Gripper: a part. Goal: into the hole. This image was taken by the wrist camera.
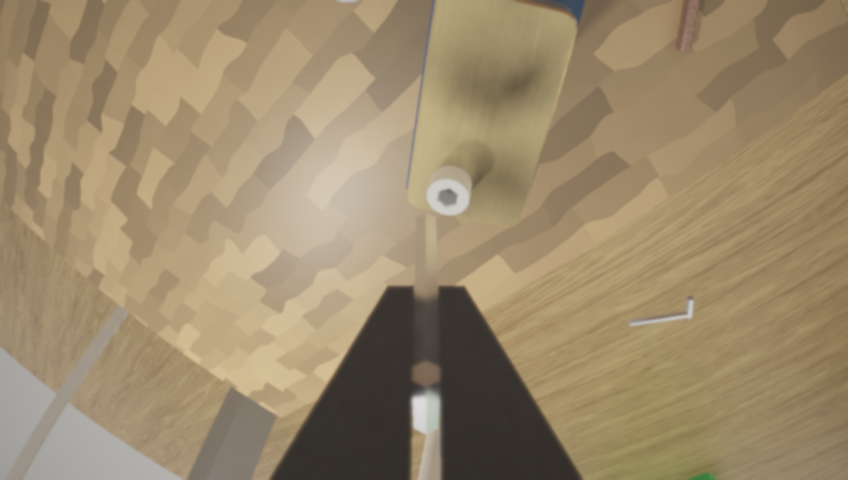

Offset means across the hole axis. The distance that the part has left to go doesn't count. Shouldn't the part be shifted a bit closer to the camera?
No
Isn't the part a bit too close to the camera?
Yes
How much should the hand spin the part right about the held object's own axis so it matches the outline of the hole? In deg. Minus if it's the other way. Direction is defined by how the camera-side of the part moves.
8
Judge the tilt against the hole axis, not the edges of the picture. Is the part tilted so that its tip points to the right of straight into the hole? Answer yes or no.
no
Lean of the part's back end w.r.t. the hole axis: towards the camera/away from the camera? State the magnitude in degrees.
0°
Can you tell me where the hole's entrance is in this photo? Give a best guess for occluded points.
(447, 197)
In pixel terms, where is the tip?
(426, 221)
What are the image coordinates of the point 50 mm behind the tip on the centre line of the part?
(426, 372)
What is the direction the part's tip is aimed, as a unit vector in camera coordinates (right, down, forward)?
[0.00, -0.66, 0.75]
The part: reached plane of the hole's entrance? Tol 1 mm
No
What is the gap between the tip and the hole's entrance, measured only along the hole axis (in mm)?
18 mm
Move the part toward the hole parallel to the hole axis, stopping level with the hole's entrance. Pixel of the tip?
(435, 187)
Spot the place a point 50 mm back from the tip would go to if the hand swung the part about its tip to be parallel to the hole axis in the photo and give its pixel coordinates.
(385, 363)
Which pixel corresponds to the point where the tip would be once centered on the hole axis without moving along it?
(439, 232)
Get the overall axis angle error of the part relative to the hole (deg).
10°
